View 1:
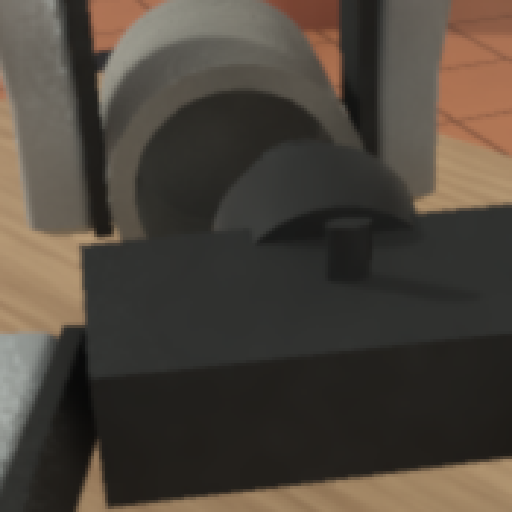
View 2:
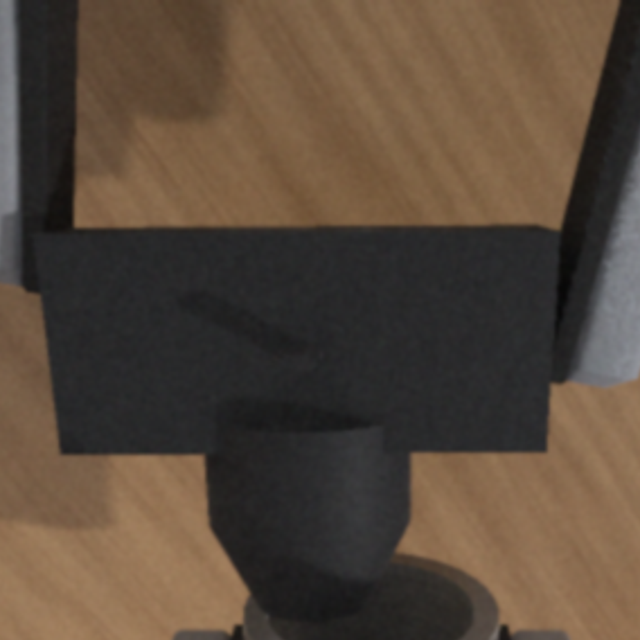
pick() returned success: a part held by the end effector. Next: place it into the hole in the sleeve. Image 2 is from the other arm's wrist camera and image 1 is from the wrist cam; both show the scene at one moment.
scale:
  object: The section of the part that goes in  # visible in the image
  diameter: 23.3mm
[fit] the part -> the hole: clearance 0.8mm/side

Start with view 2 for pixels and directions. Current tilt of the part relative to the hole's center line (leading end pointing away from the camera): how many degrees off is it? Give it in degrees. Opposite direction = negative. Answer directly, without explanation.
-8
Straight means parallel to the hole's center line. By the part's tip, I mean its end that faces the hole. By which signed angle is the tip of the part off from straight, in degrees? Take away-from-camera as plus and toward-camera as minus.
-8°
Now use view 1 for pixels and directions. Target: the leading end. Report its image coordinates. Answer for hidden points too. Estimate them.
(300, 188)
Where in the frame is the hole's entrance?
(240, 190)
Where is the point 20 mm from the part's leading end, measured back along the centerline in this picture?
(330, 285)
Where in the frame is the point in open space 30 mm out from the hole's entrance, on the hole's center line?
(274, 308)
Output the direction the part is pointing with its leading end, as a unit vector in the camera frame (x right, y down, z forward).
[-0.18, -0.62, 0.77]
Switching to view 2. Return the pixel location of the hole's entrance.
(371, 608)
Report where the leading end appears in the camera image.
(312, 601)
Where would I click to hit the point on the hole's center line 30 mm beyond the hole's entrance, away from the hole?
(370, 361)
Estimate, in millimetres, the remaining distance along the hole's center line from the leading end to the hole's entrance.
1.1 mm
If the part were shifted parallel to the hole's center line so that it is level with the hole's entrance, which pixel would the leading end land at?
(312, 609)
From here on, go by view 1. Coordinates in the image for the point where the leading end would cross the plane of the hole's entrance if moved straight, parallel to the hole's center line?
(298, 184)
